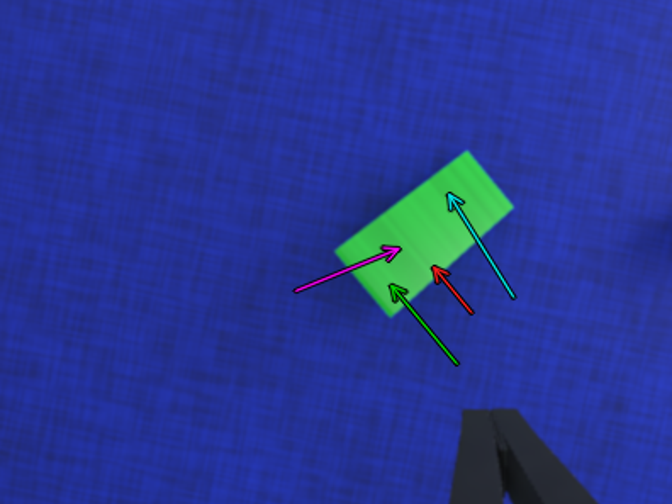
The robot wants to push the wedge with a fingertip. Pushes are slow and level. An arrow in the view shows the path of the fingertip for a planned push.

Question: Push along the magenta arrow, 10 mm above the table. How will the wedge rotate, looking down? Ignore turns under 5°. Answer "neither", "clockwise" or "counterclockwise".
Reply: neither
